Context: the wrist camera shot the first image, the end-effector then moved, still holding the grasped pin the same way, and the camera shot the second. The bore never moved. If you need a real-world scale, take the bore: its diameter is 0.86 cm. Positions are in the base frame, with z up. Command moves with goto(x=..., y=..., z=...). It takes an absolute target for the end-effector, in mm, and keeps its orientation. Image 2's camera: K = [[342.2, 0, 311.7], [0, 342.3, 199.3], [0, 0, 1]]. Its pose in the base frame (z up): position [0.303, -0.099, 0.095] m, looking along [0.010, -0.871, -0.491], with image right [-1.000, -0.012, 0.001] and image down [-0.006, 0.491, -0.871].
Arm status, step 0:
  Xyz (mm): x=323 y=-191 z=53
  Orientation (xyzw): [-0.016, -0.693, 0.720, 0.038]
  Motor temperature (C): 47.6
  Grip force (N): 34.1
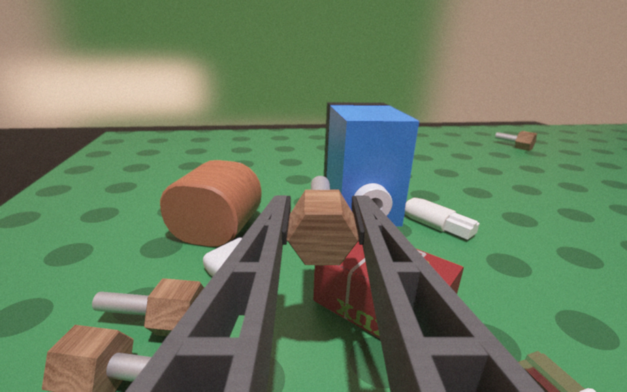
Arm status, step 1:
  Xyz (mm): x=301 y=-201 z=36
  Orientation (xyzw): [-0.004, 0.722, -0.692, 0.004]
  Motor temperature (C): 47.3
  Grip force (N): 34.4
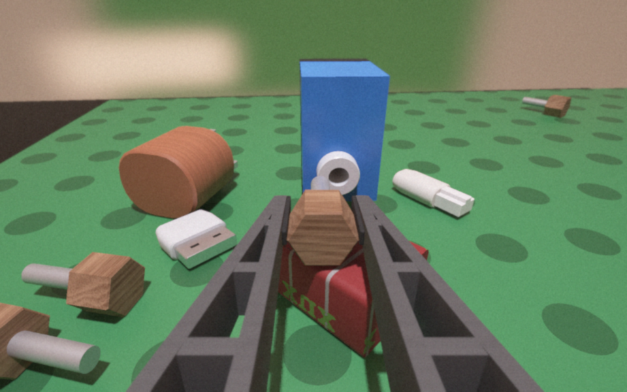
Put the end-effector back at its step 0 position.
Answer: goto(x=323, y=-191, z=53)

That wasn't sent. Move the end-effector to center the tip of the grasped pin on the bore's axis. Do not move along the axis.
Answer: goto(x=293, y=-201, z=36)

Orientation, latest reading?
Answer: [-0.004, 0.722, -0.692, 0.004]
